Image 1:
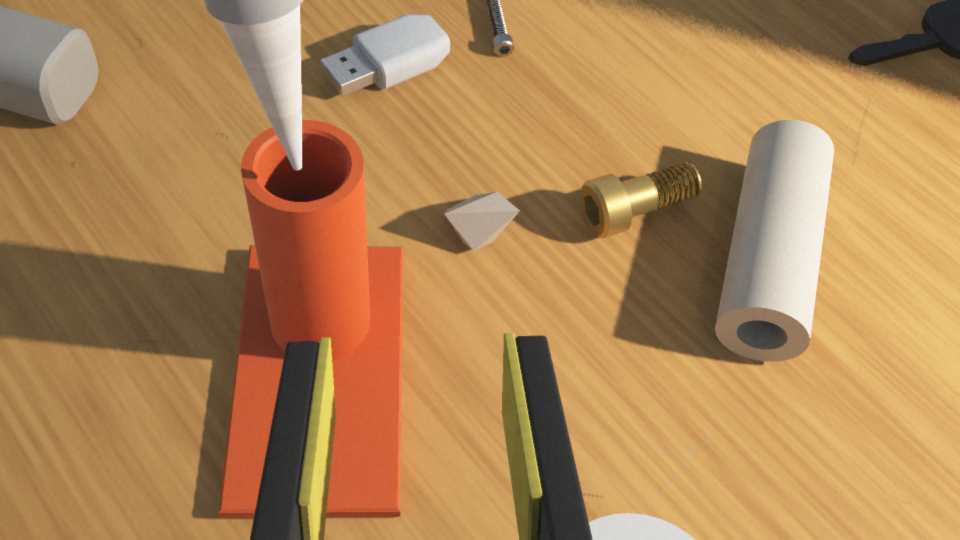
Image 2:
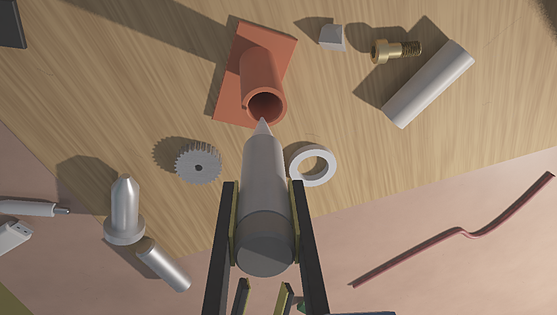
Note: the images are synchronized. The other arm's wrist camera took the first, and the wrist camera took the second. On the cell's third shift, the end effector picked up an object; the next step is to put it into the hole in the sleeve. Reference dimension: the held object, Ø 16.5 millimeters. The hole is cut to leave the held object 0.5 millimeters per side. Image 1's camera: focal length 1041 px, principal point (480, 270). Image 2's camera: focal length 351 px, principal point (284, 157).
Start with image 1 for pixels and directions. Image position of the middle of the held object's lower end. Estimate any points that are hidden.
(297, 167)
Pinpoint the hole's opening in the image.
(302, 164)
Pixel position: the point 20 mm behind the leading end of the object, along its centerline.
(276, 81)
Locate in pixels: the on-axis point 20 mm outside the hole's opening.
(294, 90)
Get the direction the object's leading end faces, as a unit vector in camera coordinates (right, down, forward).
[0.05, 0.67, 0.74]
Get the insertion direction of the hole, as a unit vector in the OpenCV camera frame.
[-0.06, 0.57, 0.82]
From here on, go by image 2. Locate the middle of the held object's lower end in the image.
(262, 118)
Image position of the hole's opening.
(264, 107)
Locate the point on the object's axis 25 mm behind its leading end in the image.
(262, 139)
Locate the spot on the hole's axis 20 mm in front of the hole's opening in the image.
(268, 128)
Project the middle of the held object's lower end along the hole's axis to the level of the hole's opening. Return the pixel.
(261, 114)
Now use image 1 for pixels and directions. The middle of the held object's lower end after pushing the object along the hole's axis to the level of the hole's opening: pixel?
(299, 180)
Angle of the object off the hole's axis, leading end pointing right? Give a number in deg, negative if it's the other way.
+5
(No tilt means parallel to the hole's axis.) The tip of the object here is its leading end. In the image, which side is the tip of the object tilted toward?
Right
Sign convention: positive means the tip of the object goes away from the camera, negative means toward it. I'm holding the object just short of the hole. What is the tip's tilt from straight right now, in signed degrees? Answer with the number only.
-9
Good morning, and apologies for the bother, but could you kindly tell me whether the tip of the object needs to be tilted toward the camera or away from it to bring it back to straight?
Away
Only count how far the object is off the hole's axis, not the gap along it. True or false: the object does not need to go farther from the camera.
False
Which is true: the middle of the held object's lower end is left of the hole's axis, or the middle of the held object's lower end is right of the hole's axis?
left
